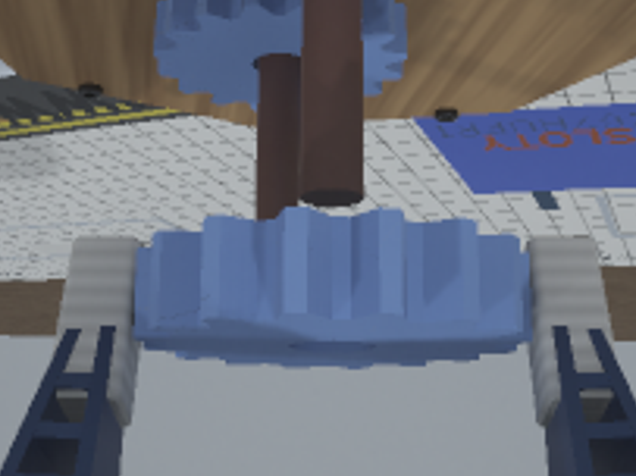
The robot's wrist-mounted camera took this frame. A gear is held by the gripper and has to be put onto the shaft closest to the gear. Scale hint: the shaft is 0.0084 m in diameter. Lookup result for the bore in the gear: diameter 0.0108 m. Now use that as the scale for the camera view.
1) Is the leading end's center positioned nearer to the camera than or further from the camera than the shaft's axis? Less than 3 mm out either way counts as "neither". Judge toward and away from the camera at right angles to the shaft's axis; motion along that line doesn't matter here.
neither
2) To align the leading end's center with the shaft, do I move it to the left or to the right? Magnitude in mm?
Left, 0.1 mm
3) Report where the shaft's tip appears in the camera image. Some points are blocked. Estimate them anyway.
(332, 198)
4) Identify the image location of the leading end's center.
(332, 260)
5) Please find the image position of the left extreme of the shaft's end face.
(299, 198)
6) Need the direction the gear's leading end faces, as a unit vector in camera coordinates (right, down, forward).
[0.00, -0.98, 0.21]
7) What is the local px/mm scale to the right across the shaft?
7.7
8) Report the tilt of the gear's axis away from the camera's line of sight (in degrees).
77°
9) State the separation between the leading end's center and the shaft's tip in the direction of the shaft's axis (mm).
8.1 mm
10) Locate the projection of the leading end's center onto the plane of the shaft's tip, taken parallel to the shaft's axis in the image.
(332, 200)
